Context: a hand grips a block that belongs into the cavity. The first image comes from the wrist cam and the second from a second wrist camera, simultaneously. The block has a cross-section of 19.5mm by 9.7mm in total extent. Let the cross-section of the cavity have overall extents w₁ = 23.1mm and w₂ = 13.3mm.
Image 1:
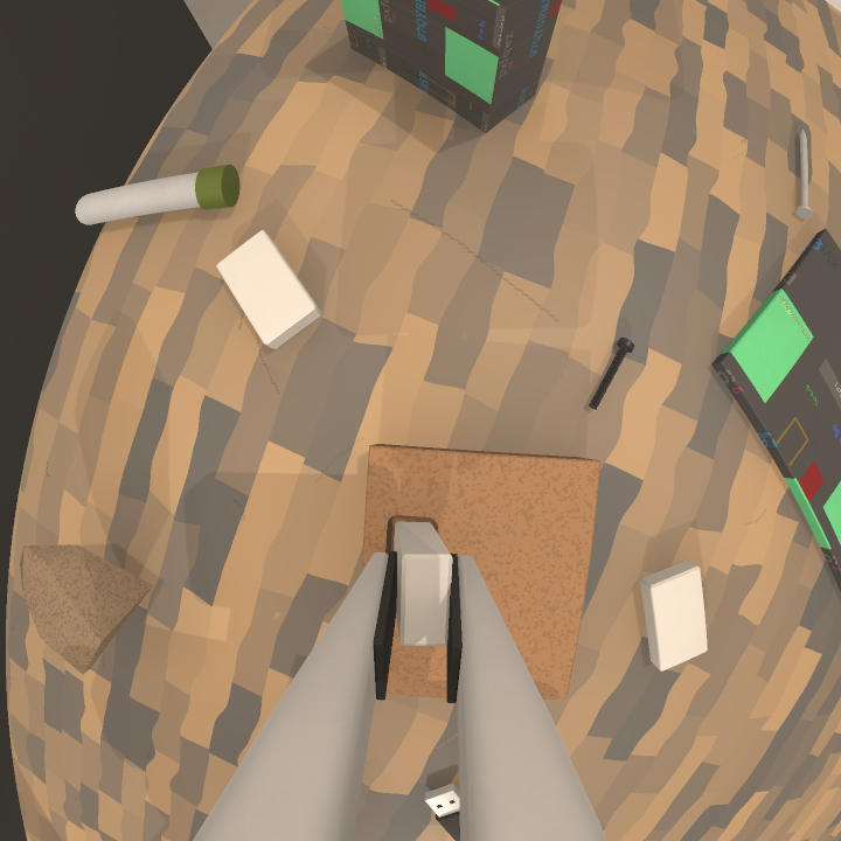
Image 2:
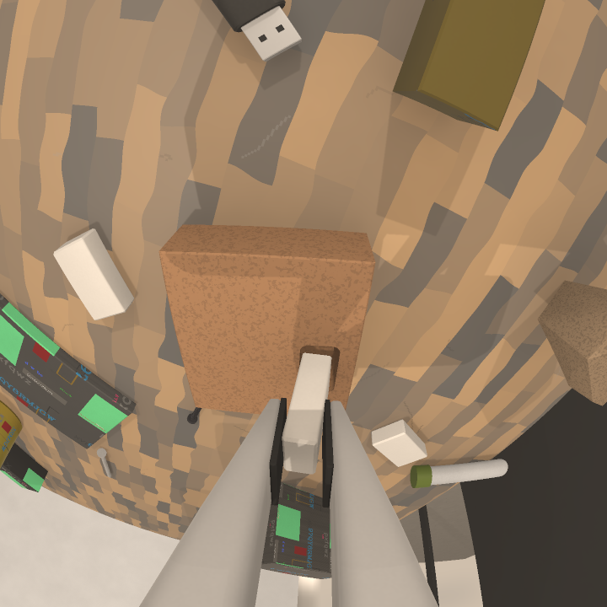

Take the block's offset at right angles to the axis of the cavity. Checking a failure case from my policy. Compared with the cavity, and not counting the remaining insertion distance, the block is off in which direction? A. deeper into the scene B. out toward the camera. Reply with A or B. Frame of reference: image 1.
B

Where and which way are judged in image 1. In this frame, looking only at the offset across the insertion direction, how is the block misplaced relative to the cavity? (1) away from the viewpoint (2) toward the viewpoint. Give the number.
2

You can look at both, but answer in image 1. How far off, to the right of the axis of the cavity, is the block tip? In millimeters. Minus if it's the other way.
0

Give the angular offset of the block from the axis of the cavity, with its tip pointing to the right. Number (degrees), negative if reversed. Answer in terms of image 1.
-7

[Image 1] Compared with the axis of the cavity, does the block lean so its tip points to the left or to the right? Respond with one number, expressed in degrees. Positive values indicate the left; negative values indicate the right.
7

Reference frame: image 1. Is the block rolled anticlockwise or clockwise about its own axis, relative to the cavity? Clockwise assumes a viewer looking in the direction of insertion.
anticlockwise

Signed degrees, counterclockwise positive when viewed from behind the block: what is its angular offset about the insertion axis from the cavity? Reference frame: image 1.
+2

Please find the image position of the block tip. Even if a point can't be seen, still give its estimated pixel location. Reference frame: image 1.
(412, 557)

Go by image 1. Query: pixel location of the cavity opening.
(410, 558)

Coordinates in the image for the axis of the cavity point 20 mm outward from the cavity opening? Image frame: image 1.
(405, 581)

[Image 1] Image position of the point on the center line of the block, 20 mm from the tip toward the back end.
(419, 580)

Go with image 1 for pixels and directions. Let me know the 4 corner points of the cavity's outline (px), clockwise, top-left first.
(387, 514), (438, 518), (432, 600), (382, 596)

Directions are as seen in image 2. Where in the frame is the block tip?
(316, 372)

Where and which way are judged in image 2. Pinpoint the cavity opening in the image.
(318, 370)

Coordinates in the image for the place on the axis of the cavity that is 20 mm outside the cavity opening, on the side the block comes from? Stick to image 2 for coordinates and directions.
(317, 416)

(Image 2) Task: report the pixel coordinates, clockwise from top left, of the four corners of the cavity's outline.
(300, 344), (341, 347), (333, 392), (297, 390)

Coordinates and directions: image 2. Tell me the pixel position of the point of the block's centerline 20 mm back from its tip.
(307, 419)

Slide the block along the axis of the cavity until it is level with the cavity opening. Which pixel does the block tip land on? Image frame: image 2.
(316, 371)

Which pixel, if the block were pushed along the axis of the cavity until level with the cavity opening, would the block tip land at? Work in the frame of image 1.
(412, 556)
